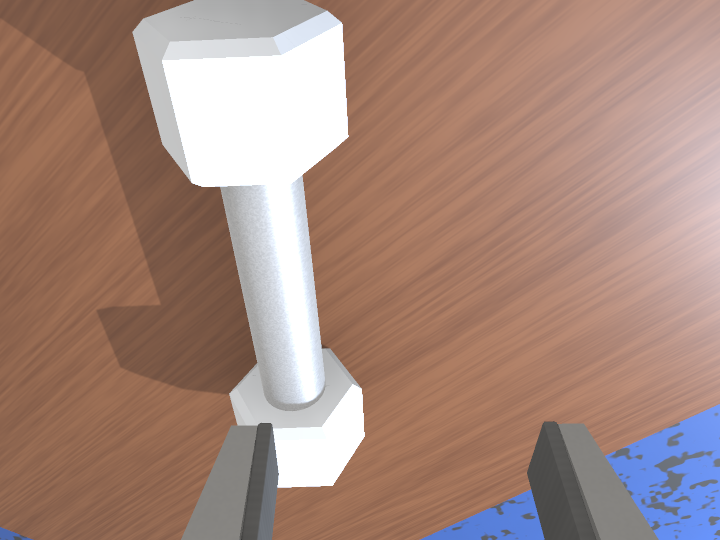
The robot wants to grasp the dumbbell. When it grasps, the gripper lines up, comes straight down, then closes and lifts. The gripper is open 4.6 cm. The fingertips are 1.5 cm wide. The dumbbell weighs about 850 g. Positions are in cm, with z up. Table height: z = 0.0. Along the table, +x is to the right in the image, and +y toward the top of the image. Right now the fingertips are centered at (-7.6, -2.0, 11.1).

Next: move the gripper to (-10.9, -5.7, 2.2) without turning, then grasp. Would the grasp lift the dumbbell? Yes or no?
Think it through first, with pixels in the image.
Open fingertips: (213, 285) and (350, 285)
Their height above the table: 2.2 cm
Way in: clear.
The fingers overlap it by 1.3 cm from their tips.
Width at the pads: 2.4 cm
Once gripped, the pads press on it head-on.
Weight: about 850 g
Center of mass: (278, 286), 0.1 cm horizontally from the middle of where it's gripped
The pads can hold that.
Answer: Yes
